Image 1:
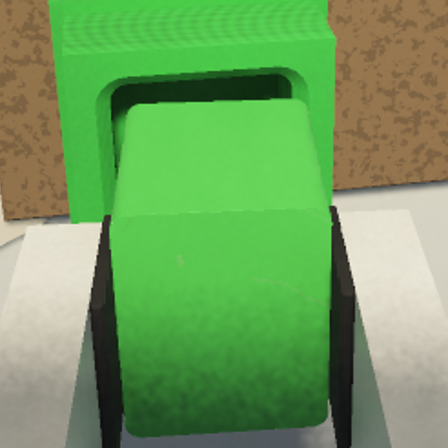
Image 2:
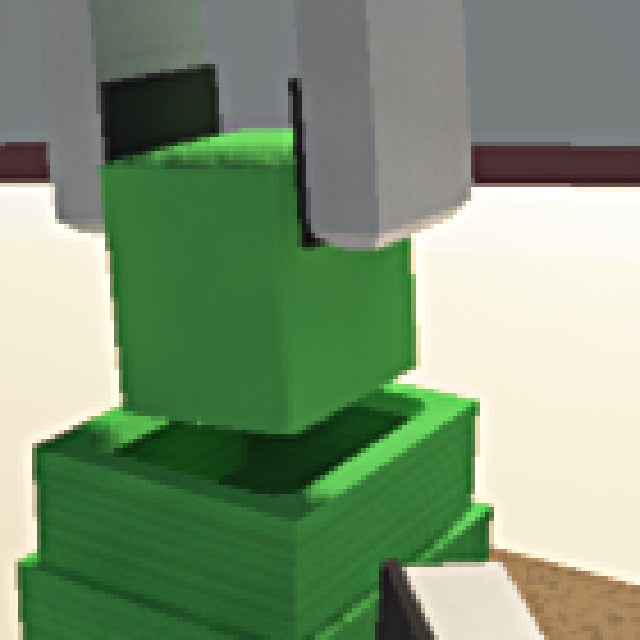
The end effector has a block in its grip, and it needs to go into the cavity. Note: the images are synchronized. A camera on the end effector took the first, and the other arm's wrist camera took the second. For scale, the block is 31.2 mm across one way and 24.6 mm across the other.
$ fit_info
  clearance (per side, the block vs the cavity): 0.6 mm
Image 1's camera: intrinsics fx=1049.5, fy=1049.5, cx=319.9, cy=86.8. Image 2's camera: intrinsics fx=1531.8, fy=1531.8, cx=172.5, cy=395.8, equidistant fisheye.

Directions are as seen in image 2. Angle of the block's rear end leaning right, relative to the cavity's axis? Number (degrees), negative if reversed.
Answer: -4
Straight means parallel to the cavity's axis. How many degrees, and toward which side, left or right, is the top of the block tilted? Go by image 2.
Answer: 4 degrees, left
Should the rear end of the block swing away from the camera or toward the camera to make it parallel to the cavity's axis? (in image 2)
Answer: toward
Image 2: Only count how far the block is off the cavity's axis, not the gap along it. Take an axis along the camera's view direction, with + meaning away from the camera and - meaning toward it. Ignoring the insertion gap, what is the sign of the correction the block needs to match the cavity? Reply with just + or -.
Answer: +
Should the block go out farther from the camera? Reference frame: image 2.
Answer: Yes
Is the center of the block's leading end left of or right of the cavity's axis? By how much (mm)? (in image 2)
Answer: right, 1 mm
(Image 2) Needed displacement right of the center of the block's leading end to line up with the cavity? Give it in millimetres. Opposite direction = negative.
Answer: -1
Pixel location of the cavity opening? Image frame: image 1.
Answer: x=207, y=185
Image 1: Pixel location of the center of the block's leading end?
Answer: x=220, y=201
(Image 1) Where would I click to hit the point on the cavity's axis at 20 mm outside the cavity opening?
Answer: x=223, y=263
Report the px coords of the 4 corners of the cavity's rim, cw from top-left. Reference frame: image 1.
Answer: x=109, y=91, x=294, y=78, x=293, y=268, x=124, y=286
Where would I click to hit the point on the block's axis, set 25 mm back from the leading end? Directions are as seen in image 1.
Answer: x=224, y=306
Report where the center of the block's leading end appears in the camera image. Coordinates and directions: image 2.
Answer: x=274, y=387
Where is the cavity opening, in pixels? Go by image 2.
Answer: x=264, y=422
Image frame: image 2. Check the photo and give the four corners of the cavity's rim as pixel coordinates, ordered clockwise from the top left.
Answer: x=99, y=441, x=251, y=366, x=419, y=403, x=279, y=491
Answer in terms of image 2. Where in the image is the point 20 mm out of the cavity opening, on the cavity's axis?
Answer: x=263, y=265
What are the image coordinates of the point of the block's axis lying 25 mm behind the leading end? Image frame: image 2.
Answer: x=259, y=182
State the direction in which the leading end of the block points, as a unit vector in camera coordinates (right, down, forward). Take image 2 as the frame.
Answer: [0.08, 0.96, 0.28]
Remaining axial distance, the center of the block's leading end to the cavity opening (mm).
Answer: 5 mm
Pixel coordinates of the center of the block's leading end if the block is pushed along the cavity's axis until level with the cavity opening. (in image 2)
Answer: x=274, y=424
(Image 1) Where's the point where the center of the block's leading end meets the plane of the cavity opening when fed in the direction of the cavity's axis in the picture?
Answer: x=217, y=184
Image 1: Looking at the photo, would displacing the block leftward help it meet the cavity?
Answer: Yes
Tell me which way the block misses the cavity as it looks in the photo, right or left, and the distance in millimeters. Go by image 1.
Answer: Right, 1 millimeter
